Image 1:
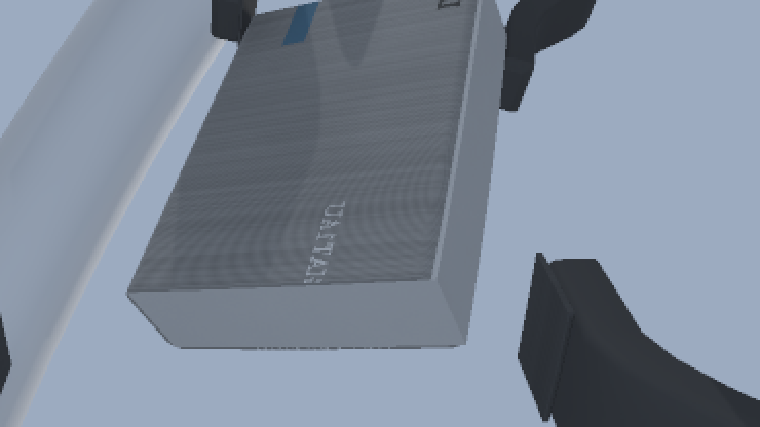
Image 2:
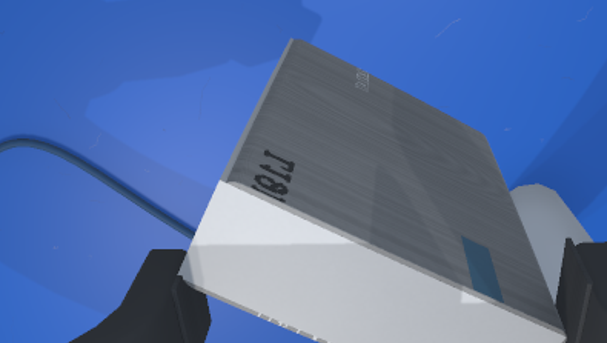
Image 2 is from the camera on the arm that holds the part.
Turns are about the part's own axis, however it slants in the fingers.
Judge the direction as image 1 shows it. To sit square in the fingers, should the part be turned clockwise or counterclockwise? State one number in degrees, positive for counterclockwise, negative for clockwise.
-30

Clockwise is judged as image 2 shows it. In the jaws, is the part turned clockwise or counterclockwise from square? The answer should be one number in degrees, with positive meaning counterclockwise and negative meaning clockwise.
-30

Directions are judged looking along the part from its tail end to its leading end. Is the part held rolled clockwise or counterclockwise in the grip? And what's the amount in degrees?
Clockwise, 30°

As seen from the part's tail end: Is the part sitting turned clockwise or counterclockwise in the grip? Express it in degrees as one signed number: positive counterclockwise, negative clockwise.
-30

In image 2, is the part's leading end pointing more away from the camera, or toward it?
Away
